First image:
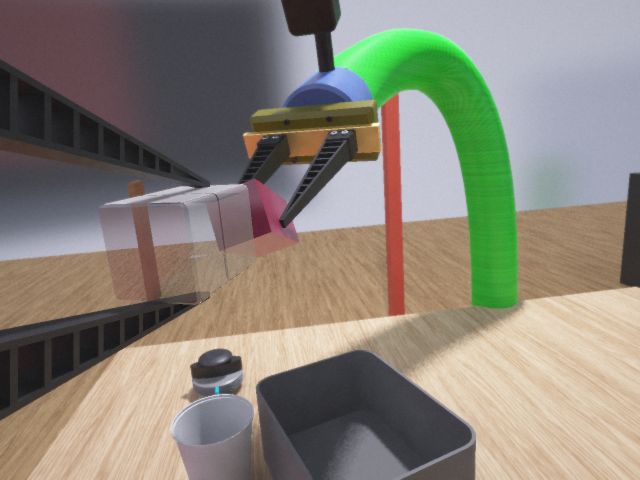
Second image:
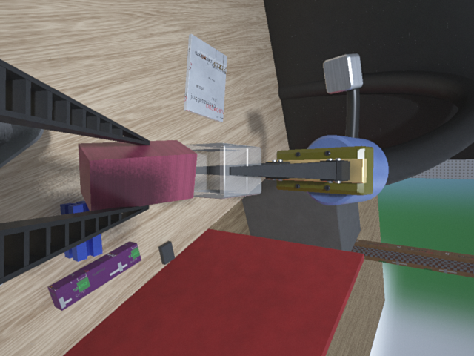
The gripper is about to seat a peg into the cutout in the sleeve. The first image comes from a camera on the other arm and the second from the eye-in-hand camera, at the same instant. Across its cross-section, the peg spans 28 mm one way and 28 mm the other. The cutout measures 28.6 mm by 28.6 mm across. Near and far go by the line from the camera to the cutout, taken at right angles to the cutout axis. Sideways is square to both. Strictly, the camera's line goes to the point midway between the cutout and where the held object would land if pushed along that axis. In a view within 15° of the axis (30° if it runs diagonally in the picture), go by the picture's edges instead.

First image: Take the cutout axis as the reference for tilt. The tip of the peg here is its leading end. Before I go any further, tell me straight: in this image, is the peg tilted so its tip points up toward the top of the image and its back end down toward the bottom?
Yes

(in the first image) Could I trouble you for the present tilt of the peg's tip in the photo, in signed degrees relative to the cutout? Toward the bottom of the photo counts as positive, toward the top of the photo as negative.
-17°

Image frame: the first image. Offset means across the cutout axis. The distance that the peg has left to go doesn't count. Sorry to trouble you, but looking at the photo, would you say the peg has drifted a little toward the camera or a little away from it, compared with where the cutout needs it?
toward

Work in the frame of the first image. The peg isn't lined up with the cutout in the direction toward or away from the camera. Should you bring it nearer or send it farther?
Farther

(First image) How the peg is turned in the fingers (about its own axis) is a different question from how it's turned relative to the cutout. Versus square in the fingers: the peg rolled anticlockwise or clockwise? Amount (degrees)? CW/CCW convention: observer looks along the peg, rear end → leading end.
21° clockwise

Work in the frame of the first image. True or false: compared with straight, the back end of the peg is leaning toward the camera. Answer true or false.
false

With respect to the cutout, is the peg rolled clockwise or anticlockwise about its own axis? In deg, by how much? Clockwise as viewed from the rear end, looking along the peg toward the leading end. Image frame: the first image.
19° clockwise

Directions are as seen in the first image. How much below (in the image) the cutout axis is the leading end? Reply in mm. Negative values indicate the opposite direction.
-0.5
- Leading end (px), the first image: (237, 214)
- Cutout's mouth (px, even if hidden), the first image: (215, 225)
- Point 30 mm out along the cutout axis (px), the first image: (244, 212)
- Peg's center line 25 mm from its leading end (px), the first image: (254, 221)
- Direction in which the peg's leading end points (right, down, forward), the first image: [-0.19, -0.10, -0.98]
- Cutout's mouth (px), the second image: (202, 170)
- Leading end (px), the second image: (184, 168)
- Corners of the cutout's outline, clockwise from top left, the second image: (187, 149), (219, 148), (219, 193), (187, 191)
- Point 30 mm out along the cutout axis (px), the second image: (169, 170)
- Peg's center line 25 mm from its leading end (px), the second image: (144, 171)
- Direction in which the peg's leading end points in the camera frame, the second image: [0.82, -0.10, 0.57]
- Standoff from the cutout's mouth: 18.3 mm
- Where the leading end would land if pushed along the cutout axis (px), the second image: (204, 168)
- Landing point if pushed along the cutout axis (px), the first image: (218, 222)

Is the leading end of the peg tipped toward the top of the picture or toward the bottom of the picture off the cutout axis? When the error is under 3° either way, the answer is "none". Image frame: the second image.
Up

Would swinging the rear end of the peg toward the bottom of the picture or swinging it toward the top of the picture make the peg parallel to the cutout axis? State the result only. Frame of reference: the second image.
Up
